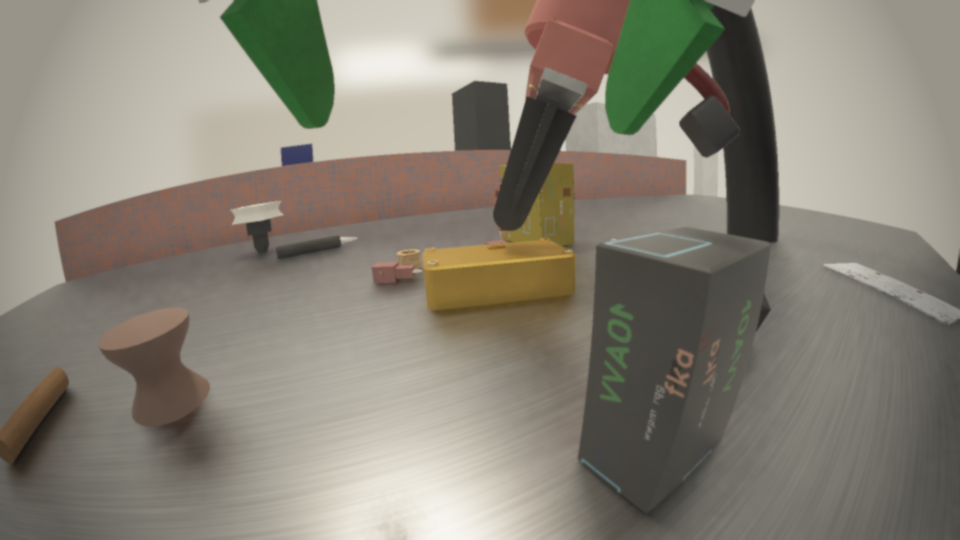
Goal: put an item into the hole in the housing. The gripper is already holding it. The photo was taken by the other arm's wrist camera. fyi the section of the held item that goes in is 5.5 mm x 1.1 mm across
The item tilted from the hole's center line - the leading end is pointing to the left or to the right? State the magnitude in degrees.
6° left
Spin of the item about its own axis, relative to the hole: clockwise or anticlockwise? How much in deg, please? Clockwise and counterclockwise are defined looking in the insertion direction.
Unclear from this view: probably between 42° clockwise and 13° anticlockwise. I'd look again from closer, or from another side.
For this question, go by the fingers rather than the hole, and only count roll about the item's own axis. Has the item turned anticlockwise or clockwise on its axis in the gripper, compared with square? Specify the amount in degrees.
Hard to tell from this view: probably between 11° anticlockwise and 65° anticlockwise. A closer look or another angle would help.
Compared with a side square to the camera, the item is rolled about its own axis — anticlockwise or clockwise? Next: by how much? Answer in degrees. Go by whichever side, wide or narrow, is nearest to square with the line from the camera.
Unclear from this view: probably between 31° clockwise and 24° anticlockwise. A closer look or another angle would help.
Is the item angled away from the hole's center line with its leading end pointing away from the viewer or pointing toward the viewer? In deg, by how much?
Unclear from this view: somewhere between 21° toward and 7° away. A closer look or another angle would help.
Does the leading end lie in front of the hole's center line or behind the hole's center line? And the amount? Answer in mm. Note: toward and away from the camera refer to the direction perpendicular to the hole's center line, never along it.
Unclear from this view: probably between 2.0 mm in front and 12.0 mm behind. A closer look or another angle would help.
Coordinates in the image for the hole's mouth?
(496, 245)
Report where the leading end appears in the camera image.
(504, 239)
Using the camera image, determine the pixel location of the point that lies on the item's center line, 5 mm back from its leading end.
(504, 231)
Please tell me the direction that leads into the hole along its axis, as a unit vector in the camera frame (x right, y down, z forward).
[0.05, 0.96, 0.27]
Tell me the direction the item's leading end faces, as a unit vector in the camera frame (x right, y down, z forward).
[-0.05, 0.96, 0.29]
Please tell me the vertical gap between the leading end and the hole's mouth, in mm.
3.3
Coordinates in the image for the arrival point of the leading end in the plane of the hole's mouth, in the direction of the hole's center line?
(504, 244)
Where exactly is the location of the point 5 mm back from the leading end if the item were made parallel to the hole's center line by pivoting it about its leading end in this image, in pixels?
(503, 231)
